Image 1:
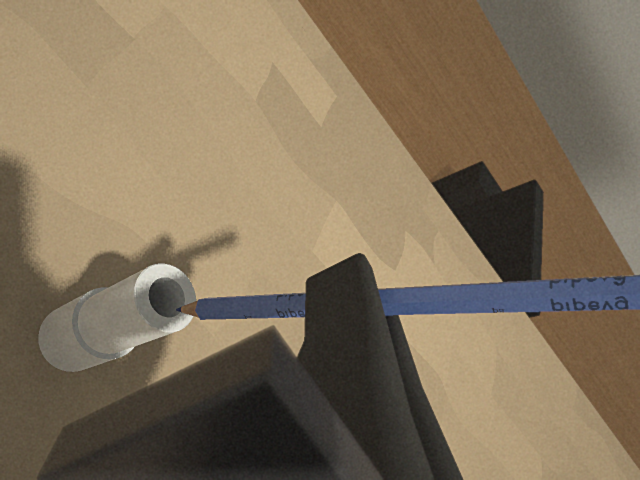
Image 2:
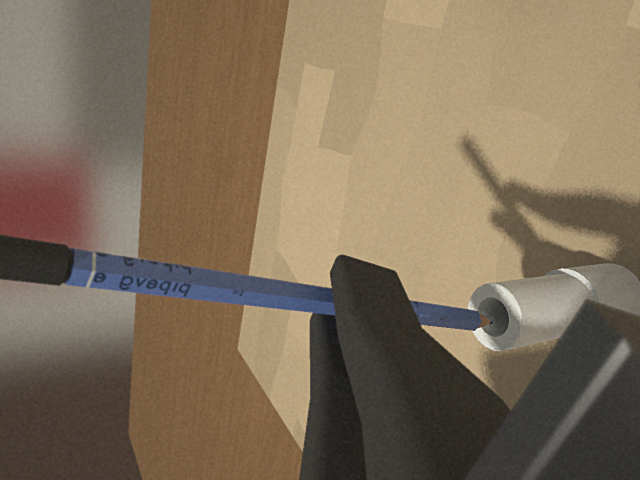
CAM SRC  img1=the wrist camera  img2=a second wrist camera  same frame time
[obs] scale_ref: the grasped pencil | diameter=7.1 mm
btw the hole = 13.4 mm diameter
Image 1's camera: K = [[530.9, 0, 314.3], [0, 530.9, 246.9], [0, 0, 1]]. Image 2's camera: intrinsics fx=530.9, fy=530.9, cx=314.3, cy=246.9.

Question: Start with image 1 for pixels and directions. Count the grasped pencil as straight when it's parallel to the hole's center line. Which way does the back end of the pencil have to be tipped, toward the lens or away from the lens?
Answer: Toward the lens

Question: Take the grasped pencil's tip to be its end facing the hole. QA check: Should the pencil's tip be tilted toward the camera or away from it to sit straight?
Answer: The tip should be tilted 6° away from the camera.

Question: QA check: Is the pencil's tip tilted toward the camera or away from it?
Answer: The tip is tilted 6° toward the camera.

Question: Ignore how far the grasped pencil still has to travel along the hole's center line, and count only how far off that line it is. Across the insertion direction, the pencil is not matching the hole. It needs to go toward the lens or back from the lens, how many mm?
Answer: Back from the lens, 3.7 mm.

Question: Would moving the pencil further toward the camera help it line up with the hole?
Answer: No

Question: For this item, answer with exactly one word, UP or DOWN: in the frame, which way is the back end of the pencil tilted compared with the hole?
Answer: DOWN

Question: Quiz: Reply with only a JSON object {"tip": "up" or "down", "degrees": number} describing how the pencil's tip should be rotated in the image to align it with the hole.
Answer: {"tip": "down", "degrees": 14}

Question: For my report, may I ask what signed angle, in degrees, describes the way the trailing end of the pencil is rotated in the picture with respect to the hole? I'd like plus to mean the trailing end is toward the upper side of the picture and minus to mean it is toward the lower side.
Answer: -14°

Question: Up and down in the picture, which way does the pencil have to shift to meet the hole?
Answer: Up

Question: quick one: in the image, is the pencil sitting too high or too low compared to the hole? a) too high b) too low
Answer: b
